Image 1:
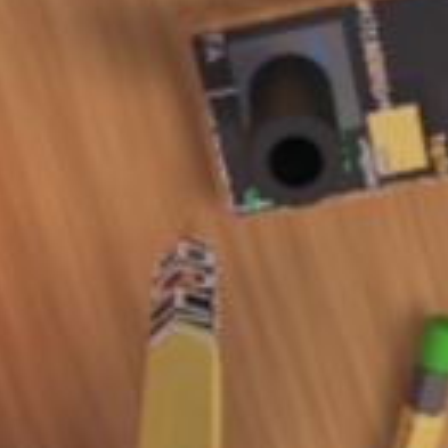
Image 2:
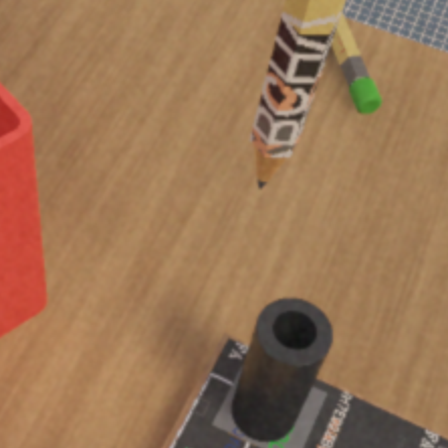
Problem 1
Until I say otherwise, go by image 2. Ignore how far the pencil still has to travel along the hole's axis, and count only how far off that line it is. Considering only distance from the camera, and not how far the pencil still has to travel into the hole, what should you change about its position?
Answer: Move it closer to the camera
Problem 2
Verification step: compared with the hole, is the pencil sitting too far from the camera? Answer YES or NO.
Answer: YES
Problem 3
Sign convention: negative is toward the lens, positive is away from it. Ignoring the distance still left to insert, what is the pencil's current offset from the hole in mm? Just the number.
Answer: 7.6
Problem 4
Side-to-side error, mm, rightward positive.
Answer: -16.0 mm
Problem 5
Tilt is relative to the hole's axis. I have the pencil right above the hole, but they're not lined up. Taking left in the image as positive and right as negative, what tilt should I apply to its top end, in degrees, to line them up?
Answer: 2°
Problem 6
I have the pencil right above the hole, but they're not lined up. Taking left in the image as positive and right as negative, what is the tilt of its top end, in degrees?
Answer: -2°
